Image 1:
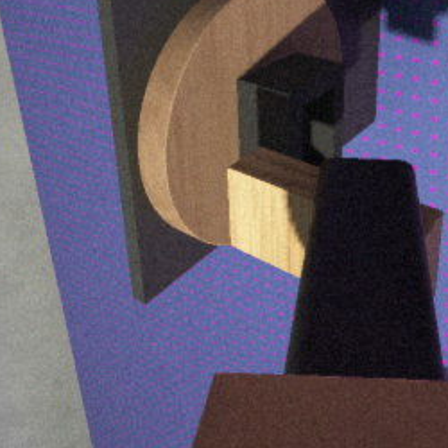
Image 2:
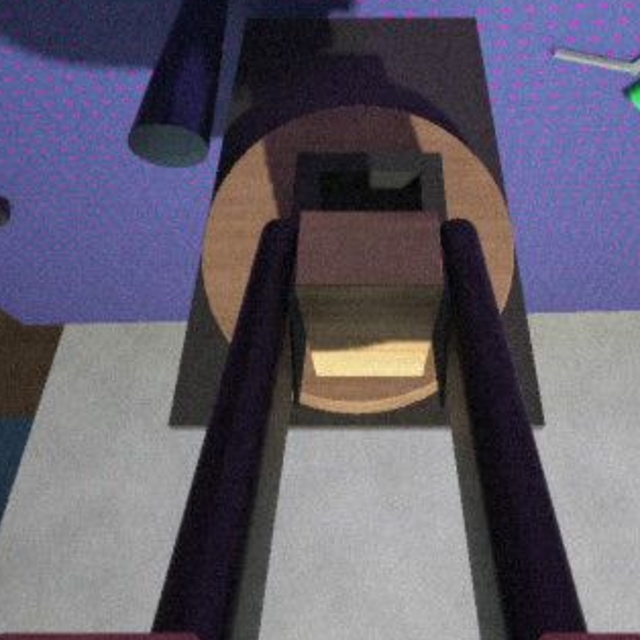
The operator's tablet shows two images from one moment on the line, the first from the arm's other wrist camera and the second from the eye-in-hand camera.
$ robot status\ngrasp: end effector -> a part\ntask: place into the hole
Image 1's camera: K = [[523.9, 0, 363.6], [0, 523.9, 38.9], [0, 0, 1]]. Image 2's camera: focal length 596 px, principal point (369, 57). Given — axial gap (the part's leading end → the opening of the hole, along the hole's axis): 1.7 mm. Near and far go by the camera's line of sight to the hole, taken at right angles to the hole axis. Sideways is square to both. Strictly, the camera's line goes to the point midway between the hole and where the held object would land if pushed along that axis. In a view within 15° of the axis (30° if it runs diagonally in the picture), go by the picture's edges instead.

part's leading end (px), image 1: (245, 195)
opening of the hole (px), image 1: (318, 137)
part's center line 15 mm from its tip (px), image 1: (288, 213)
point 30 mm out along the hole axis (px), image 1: (398, 162)
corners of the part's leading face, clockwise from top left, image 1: (226, 167), (259, 146), (261, 219), (230, 244)
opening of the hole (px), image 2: (369, 201)
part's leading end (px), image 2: (369, 346)
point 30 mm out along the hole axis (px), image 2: (369, 141)
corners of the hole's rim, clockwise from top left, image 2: (318, 171), (420, 171), (424, 232), (314, 232)
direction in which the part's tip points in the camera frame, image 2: [0.00, 0.66, 0.75]
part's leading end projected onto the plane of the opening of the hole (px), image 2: (369, 348)
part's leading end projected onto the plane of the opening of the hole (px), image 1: (240, 193)
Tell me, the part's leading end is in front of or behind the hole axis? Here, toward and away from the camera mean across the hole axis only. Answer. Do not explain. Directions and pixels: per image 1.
in front
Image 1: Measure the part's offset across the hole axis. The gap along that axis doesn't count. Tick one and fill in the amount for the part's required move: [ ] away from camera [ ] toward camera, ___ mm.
Away from camera, 31 mm
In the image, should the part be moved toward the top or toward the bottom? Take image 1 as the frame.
Top
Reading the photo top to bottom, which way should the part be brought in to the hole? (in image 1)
Toward the top
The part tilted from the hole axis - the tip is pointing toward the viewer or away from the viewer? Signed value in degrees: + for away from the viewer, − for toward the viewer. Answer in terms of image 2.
0
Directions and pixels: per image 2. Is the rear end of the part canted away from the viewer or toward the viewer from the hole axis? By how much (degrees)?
0 degrees
